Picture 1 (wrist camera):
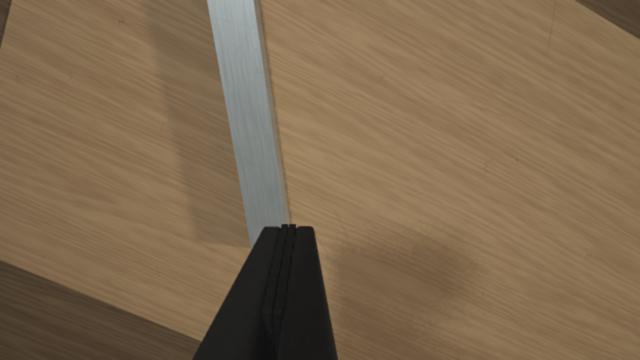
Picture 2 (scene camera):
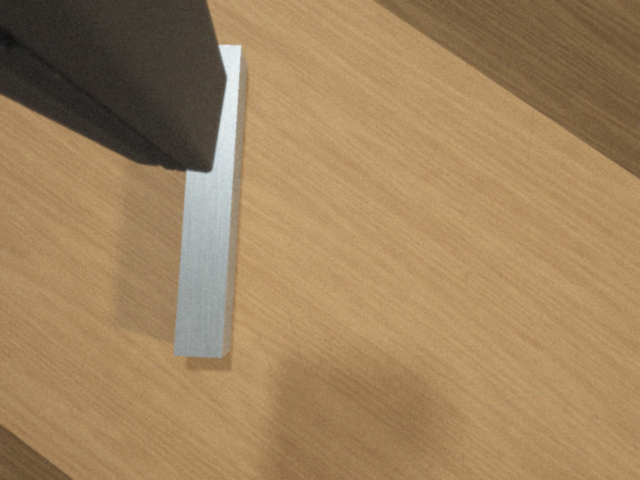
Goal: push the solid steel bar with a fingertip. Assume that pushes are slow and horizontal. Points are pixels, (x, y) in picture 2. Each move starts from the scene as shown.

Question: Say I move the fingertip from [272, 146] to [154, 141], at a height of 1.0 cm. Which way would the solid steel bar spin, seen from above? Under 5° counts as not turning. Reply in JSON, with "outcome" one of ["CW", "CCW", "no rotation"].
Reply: {"outcome": "CCW"}

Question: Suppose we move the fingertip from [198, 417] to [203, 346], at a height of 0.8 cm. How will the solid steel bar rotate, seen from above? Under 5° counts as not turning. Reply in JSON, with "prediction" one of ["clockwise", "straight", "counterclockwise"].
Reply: {"prediction": "straight"}

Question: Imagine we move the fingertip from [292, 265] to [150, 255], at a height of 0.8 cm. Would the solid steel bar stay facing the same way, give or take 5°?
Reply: No

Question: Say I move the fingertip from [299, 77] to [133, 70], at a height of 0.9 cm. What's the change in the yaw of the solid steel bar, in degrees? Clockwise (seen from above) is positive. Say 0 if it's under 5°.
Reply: -36

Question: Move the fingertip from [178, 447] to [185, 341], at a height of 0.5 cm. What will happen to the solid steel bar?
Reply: It slides along with almost no turn.

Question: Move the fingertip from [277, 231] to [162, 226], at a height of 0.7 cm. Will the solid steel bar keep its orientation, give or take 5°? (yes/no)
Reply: no

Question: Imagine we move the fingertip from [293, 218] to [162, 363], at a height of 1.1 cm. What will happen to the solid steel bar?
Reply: It slides, and turns clockwise by about 20° (seen from above).

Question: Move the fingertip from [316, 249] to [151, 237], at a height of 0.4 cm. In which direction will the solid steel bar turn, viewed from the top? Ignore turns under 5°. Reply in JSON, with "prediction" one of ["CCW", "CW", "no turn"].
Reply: {"prediction": "CW"}

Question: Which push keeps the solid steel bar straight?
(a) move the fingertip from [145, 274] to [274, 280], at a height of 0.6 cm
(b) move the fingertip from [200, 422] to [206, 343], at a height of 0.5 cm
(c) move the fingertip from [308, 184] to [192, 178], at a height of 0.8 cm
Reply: (b)
